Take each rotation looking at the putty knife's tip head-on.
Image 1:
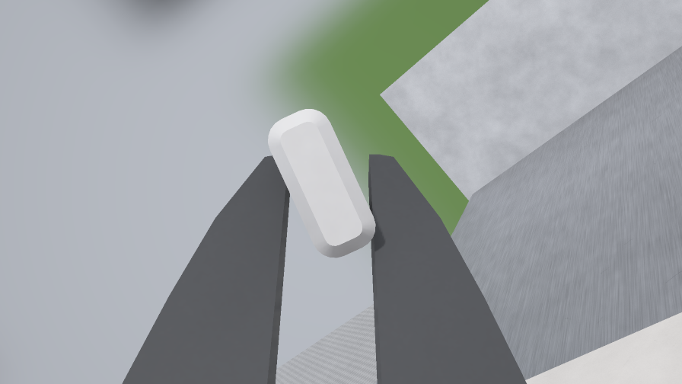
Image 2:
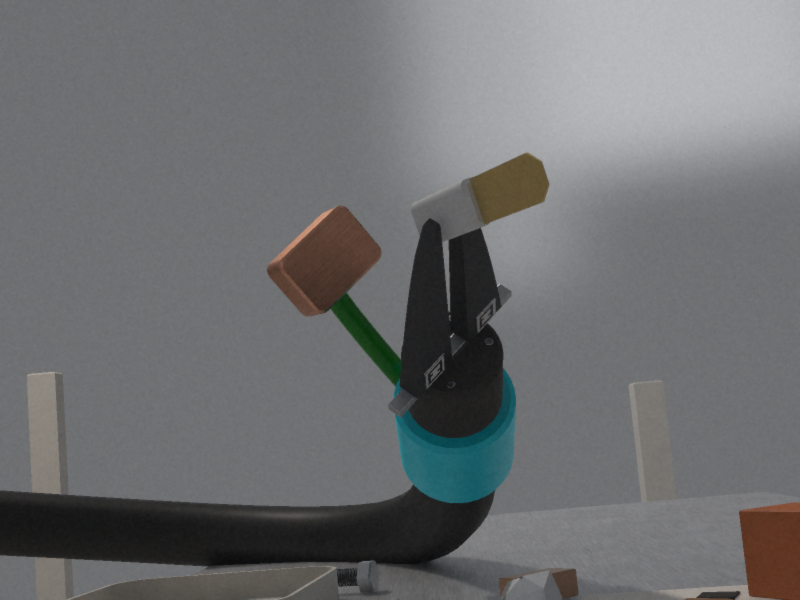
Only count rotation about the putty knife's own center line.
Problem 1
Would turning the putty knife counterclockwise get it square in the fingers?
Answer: Yes
